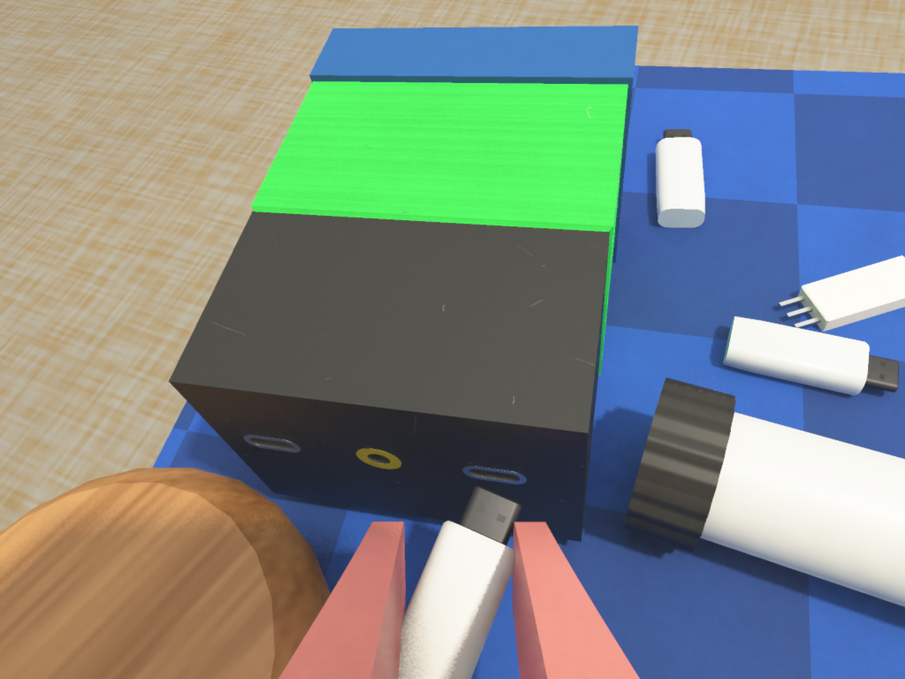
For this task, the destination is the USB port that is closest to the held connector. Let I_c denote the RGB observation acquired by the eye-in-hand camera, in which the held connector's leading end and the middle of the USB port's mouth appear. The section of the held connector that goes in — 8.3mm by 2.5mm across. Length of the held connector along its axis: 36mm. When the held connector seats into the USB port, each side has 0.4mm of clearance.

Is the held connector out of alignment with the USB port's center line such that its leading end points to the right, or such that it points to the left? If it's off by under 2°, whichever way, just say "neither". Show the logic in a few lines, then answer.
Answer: Leading end at [498, 495]
20 mm back along its center line: [449, 616]
If it were straight, that would be at [476, 623]
The difference has a component of 28.0 px to the left
At about 6.67 px/mm, that's 28.0 / 6.67 = 4.2 mm
Its tail end leans asin(4.2 / 20) = 12° that way, so its leading end points to the right
Final answer: Right
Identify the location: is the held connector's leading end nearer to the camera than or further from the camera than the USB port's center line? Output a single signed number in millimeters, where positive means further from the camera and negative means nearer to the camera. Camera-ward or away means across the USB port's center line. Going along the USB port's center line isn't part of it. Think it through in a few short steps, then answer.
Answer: Leading end at [498, 495], USB port at [494, 475]
Gap along the axis ≈ 5.6 mm
Pushed straight in, it lands at [504, 463]
Its miss has a component of 13.6 px nearer to the camera
Scale that way ≈ 2.24 px/mm
Offset = 13.6 / 2.24 = 6.1 mm
Final answer: -6.1
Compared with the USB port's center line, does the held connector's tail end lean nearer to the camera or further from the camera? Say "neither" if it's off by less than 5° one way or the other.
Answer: Further
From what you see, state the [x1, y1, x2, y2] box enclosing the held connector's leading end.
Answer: [475, 484, 522, 505]
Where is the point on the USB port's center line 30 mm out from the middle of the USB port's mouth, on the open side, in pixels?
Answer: [460, 659]
